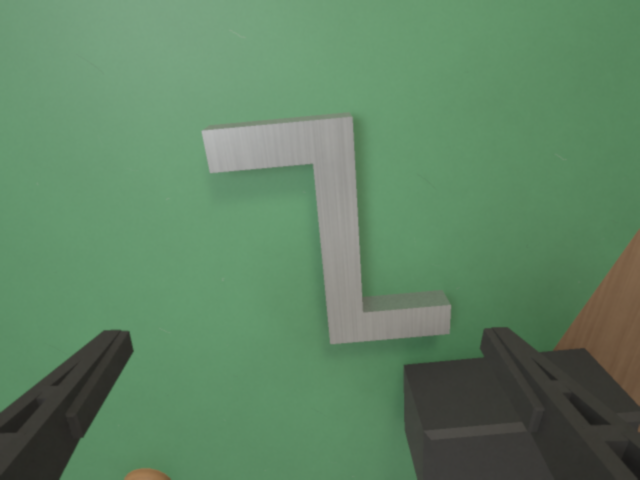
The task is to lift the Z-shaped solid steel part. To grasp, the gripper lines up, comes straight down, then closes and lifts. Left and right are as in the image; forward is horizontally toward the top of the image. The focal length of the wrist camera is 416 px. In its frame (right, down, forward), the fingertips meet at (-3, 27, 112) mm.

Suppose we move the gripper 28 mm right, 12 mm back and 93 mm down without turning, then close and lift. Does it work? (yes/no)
yes

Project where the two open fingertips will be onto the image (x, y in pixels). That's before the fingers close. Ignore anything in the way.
(269, 238) and (461, 238)

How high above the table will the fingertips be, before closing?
8 mm
